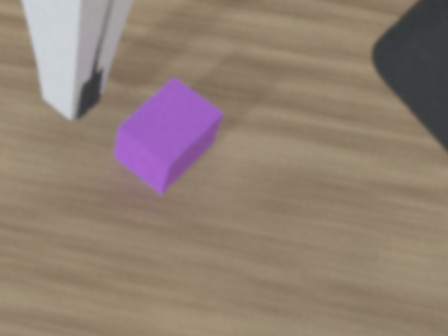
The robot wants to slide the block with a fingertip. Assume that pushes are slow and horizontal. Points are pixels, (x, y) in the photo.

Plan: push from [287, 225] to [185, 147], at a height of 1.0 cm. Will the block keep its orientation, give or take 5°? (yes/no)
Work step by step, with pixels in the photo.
In the photo, it goes mostly left.
The center of mass is at [167, 135].
The push's line passes through the center of mass.
Pushing left, through the center of mass, slides it with almost no turn.
Answer: yes
